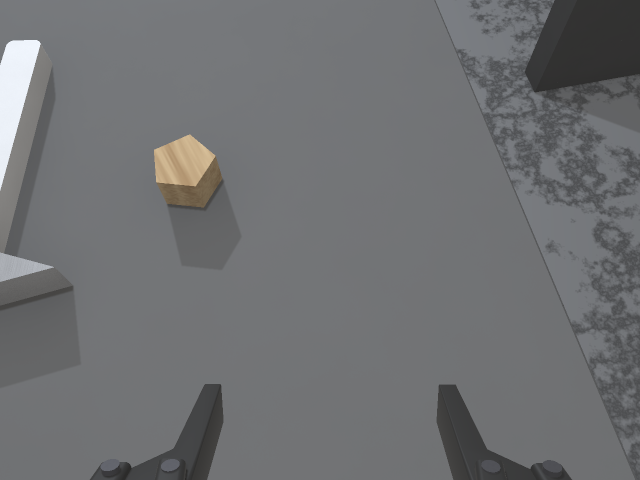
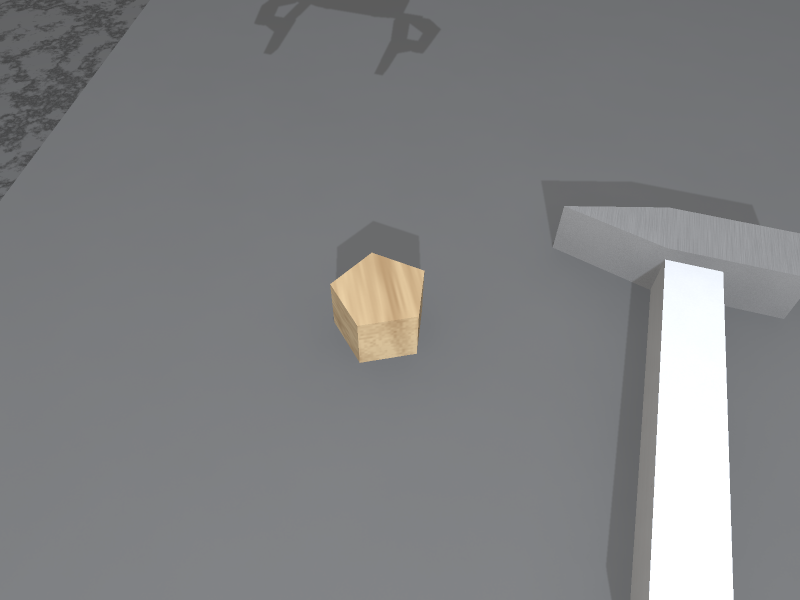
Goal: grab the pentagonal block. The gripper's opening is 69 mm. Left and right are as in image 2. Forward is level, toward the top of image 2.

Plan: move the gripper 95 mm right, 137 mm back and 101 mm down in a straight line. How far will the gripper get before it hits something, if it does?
All the way
